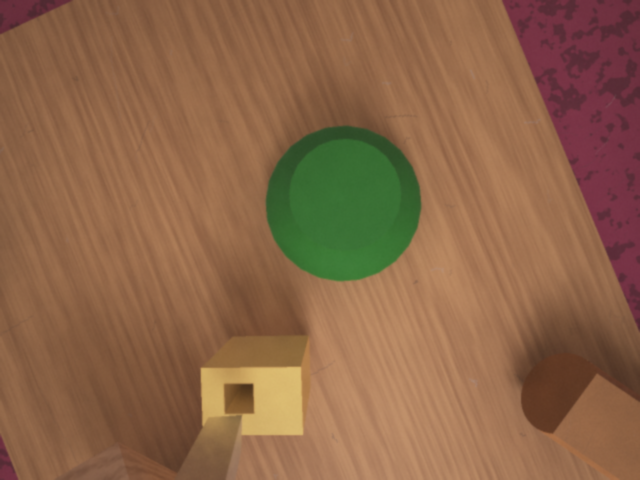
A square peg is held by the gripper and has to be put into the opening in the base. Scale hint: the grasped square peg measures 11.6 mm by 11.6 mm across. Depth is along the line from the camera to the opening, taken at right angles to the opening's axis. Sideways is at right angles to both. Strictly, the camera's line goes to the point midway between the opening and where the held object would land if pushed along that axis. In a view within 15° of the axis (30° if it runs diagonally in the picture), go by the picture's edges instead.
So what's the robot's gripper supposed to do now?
Swing the square peg's tail end 4° left and 16° away from the camera, pivoting on its tip. Shift the square peg 2 mm left and 3 mm towards the camera. Then push it straight in.
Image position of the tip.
(224, 434)
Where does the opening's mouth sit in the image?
(238, 398)
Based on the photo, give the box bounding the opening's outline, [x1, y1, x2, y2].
[223, 383, 254, 413]
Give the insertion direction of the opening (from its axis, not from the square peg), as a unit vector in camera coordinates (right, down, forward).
[0.05, -0.01, 1.00]
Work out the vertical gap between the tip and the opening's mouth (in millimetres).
16 mm
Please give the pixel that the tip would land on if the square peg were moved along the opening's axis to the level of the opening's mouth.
(239, 407)
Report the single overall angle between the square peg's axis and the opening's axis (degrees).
17°
